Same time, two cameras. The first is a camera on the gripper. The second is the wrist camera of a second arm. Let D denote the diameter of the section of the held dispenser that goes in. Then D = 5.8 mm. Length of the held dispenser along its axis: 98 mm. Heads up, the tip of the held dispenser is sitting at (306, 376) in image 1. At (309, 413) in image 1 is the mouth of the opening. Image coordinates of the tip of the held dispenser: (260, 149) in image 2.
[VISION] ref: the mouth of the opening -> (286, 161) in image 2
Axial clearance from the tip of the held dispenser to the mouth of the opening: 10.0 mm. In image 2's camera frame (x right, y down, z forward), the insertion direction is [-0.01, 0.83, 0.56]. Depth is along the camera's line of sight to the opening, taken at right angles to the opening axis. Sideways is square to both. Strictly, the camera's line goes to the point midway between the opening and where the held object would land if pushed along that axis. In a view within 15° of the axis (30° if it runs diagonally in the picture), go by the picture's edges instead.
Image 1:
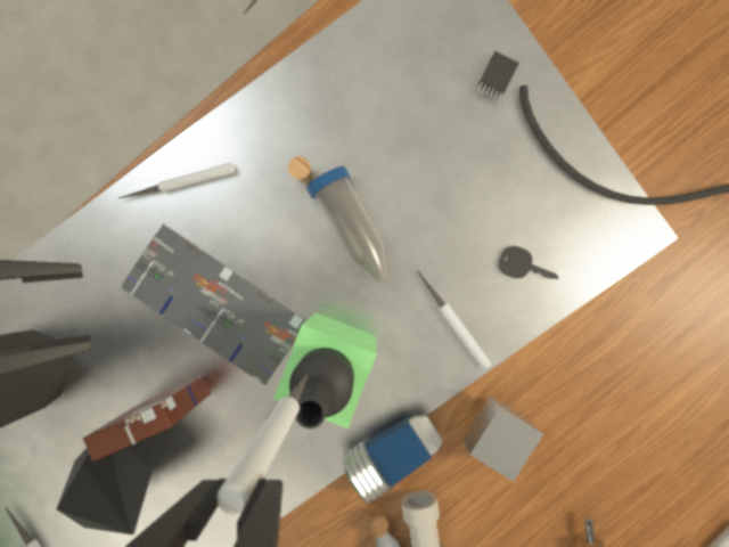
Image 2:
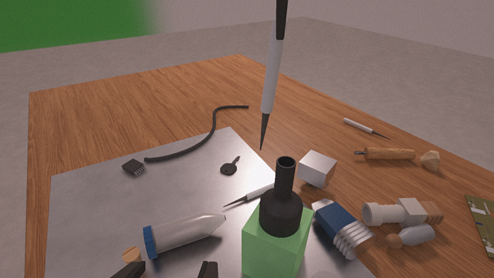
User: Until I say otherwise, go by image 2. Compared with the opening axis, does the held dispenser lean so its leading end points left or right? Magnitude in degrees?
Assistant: 5 degrees left
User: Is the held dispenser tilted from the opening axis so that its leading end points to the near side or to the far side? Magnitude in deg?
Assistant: 3 degrees to the far side
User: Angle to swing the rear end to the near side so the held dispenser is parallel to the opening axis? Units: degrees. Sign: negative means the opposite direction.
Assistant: -3
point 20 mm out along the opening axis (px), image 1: (303, 428)
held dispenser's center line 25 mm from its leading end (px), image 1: (294, 395)
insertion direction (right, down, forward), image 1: [0.02, -0.02, 1.00]
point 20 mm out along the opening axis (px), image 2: (288, 141)
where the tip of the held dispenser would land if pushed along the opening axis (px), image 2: (259, 159)
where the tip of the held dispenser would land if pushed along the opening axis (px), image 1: (309, 371)
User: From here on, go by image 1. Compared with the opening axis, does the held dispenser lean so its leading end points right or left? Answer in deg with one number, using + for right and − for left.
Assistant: 1
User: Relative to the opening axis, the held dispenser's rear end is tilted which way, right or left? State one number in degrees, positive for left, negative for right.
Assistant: 1
